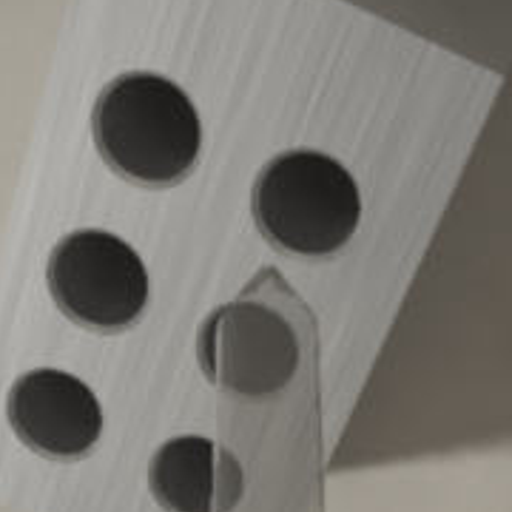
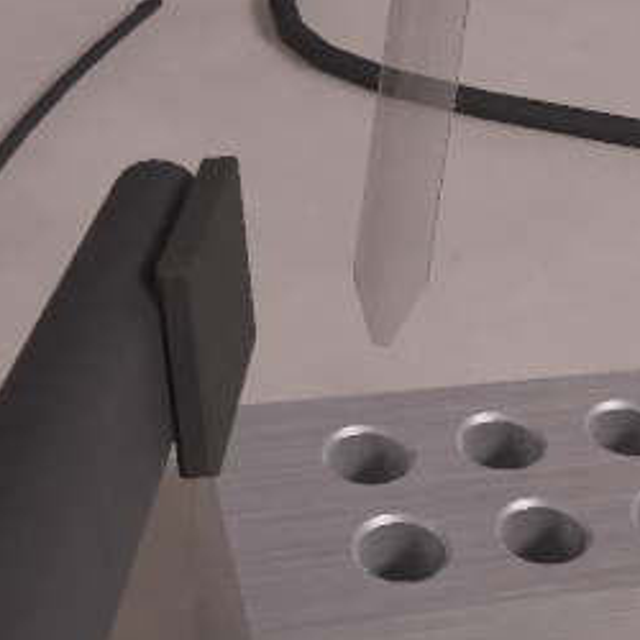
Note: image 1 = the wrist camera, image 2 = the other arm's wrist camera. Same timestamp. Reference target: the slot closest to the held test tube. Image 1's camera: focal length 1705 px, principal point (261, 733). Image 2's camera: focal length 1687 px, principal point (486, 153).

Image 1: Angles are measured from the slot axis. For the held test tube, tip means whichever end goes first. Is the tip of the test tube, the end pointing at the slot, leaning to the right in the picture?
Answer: No
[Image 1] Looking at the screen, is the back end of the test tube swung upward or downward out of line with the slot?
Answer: downward
